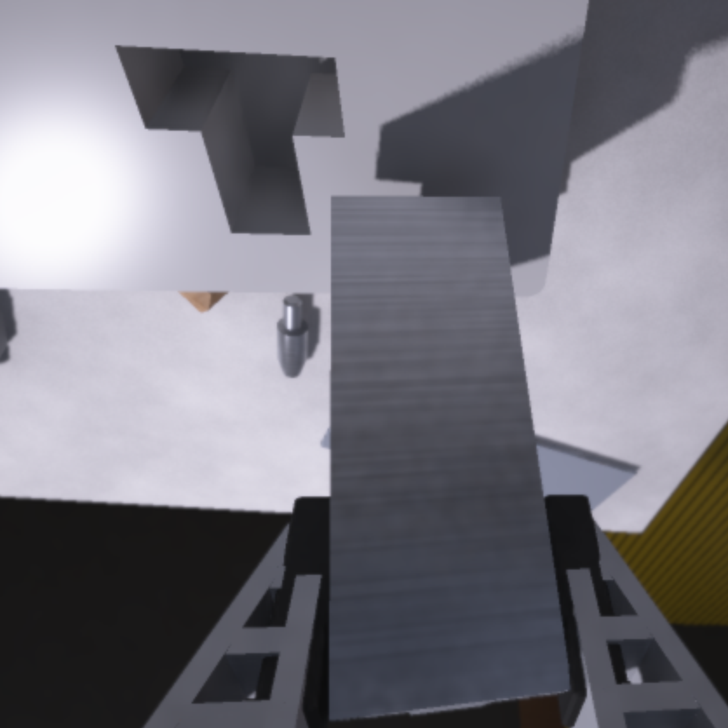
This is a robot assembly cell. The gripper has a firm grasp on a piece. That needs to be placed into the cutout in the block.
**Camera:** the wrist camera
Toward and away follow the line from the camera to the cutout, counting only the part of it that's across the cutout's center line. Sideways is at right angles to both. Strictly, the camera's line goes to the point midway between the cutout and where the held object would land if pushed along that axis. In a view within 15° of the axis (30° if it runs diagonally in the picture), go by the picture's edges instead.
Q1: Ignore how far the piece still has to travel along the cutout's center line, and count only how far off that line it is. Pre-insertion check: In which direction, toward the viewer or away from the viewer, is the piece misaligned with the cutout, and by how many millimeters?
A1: Away from the viewer, 7.3 mm
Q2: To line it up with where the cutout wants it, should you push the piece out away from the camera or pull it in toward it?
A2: Pull in
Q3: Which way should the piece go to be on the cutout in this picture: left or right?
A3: left
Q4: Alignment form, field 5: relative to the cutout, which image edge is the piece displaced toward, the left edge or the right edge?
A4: Right edge
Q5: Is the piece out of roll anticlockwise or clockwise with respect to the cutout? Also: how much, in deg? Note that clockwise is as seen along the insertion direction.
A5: clockwise, 1°
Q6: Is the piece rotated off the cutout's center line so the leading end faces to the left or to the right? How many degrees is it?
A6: left, 7°
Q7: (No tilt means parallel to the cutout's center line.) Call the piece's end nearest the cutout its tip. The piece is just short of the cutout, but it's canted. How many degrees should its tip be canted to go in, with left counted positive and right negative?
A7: -7°
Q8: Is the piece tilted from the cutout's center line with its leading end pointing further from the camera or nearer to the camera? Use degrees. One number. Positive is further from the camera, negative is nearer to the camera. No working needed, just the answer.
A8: -13
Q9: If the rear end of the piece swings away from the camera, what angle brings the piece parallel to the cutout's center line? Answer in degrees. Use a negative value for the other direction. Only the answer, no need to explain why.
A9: -13
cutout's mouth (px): (251, 153)
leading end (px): (418, 252)
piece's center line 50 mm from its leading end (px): (434, 485)
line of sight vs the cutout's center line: 31°
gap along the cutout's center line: 6.8 mm
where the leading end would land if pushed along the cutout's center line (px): (418, 233)
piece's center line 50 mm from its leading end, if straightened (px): (411, 449)
